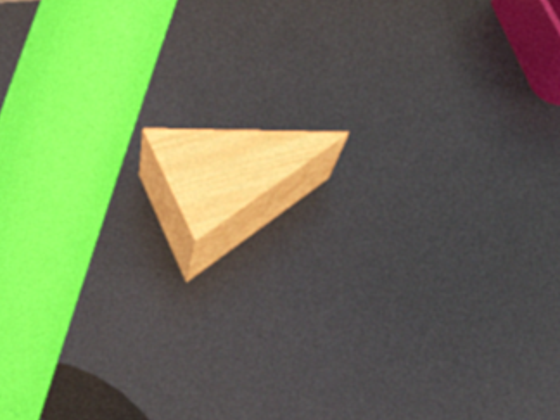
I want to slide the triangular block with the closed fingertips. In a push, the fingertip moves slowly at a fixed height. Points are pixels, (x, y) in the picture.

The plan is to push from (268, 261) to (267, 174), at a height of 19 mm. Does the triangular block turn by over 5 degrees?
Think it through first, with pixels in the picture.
In the picture, it goes mostly up.
The center of mass is at (224, 187).
The push's line passes right of the center of mass.
Pushing up, right of the center of mass, turns it counterclockwise.
Answer: Yes.
